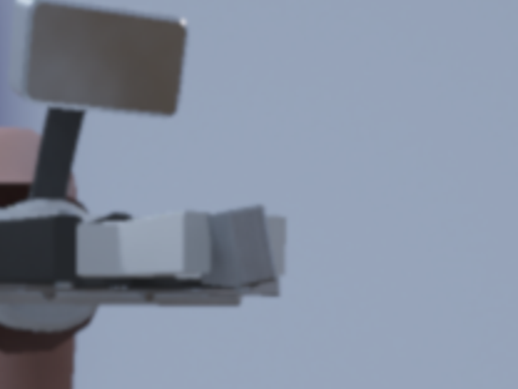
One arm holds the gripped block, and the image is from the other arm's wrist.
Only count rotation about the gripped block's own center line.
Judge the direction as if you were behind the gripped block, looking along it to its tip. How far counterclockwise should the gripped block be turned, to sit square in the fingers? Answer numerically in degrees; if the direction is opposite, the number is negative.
13

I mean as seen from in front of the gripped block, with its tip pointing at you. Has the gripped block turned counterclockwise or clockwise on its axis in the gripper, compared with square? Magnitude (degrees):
13° counterclockwise

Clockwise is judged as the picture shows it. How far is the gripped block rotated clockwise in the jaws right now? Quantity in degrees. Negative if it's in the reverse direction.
-13
